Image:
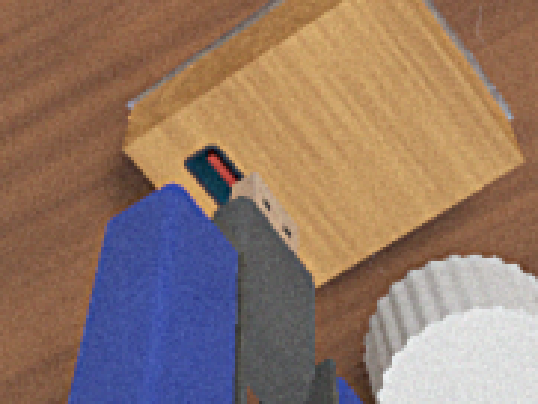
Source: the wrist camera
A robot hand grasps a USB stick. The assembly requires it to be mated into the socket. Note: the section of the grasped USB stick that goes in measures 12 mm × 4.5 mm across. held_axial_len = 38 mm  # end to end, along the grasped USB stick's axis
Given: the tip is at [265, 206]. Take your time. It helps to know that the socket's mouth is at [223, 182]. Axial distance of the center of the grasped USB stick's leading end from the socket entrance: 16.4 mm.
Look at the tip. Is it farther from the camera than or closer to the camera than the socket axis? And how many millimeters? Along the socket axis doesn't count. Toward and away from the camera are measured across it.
closer, 5.4 mm
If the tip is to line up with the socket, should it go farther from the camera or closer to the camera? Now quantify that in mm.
farther, 5.4 mm
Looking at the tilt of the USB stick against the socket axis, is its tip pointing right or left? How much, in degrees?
right, 1 deg
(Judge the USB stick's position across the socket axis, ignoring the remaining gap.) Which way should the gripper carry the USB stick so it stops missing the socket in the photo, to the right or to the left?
It should carry it to the left.
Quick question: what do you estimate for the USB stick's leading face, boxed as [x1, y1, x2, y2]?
[231, 170, 299, 241]
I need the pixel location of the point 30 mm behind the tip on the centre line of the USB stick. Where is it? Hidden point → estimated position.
[259, 322]
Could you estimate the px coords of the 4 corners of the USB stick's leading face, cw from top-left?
[231, 185], [255, 170], [299, 227], [275, 241]
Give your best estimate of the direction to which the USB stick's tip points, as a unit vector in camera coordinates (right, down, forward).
[0.04, -0.37, 0.93]
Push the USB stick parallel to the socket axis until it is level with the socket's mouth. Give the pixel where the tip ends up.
[266, 155]
